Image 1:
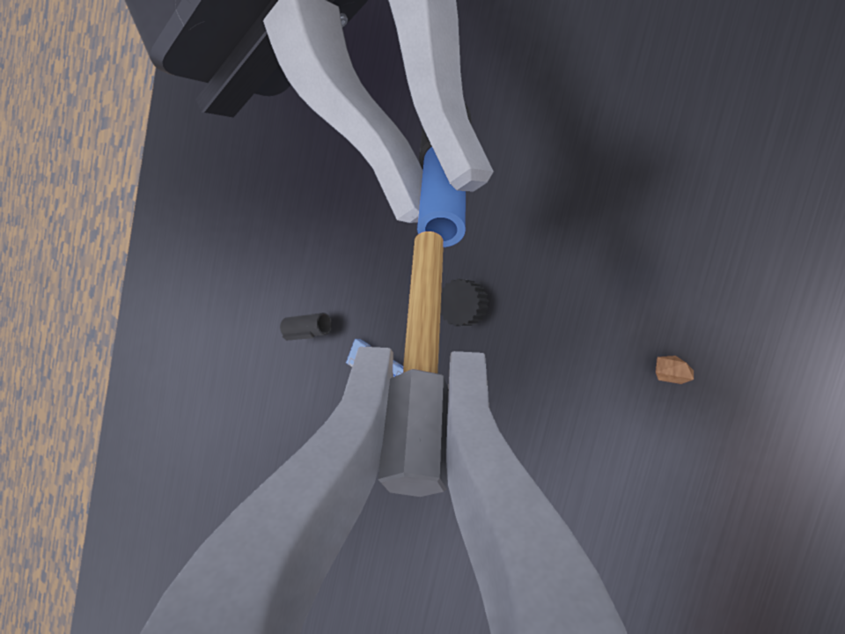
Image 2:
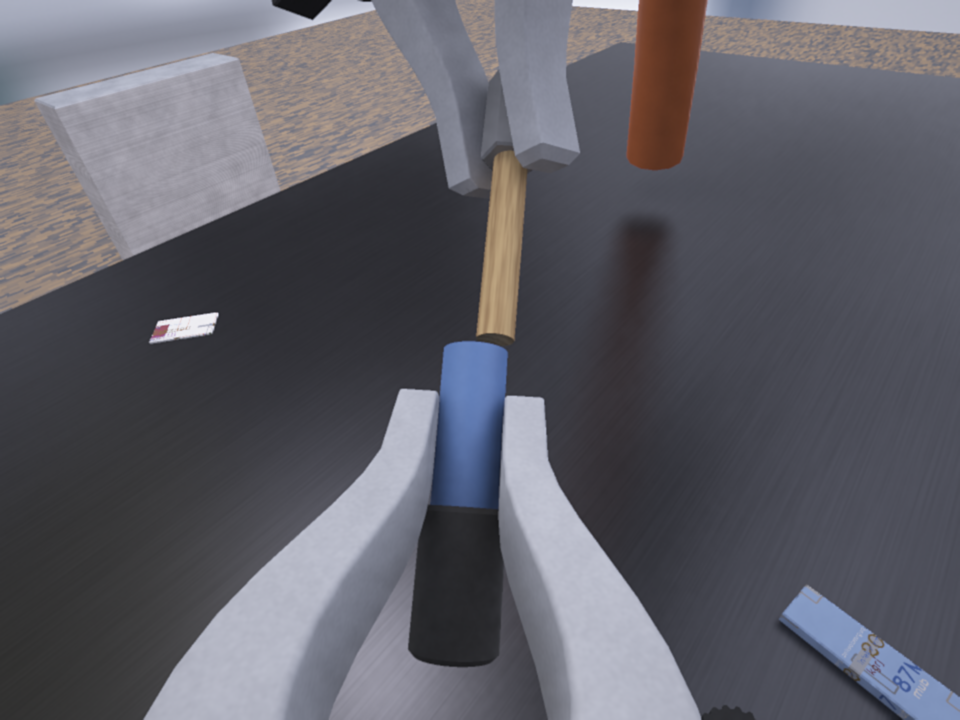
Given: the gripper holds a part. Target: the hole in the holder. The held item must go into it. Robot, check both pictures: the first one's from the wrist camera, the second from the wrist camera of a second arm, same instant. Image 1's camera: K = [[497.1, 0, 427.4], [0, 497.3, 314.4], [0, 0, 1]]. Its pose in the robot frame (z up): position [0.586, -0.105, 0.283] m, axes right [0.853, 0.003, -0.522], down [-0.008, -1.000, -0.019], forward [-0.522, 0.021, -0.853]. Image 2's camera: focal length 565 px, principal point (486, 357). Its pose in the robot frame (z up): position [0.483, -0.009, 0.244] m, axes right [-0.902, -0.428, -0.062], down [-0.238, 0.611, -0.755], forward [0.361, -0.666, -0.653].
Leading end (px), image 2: (495, 339)
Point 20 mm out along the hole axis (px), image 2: (482, 255)
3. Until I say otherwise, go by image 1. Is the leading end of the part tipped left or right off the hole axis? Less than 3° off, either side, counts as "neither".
neither
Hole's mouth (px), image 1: (441, 229)
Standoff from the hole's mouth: 2 mm
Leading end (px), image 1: (429, 241)
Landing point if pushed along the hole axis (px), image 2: (494, 351)
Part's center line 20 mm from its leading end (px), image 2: (503, 246)
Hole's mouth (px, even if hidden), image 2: (475, 351)
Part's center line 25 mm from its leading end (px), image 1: (423, 322)
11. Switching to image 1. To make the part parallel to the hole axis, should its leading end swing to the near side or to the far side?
Far side
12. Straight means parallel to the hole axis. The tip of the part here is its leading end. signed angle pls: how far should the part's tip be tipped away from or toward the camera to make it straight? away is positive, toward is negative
+2°
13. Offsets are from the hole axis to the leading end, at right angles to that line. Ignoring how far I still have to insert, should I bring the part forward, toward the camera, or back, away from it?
I should bring it forward.
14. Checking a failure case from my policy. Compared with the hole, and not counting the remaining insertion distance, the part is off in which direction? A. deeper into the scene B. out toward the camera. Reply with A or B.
A
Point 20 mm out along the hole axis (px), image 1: (437, 289)
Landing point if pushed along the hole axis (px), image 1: (429, 235)
